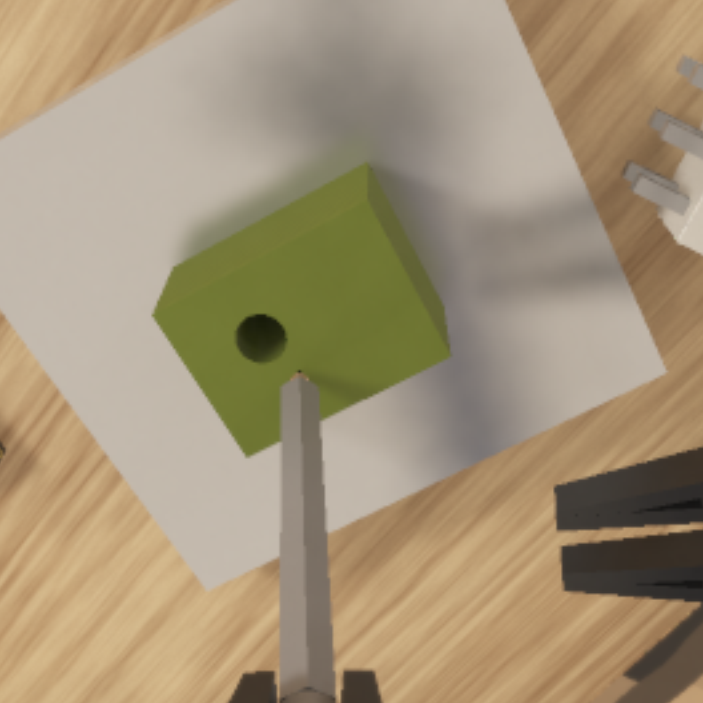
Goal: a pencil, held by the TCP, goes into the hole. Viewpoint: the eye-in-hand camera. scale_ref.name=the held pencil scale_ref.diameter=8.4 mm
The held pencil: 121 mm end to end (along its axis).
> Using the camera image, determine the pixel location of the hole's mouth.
[261, 339]
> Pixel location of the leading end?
[299, 372]
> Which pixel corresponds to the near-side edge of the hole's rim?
[265, 314]
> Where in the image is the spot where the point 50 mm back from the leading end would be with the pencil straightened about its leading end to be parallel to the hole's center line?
[284, 487]
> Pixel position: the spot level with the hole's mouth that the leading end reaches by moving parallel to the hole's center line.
[299, 372]
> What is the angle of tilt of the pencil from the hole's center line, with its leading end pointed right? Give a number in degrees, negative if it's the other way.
-4
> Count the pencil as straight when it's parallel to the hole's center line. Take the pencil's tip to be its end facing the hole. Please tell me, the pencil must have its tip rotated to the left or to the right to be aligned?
To the right.
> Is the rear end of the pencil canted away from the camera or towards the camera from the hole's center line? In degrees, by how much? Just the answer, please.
0 deg
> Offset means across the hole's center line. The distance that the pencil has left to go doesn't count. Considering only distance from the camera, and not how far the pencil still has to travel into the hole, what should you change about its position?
Move it closer to the camera
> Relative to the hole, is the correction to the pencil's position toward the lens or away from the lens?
Toward the lens
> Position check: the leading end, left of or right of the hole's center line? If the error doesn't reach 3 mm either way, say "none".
right
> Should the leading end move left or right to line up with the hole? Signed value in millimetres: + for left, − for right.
8.6
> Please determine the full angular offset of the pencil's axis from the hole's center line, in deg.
4 deg
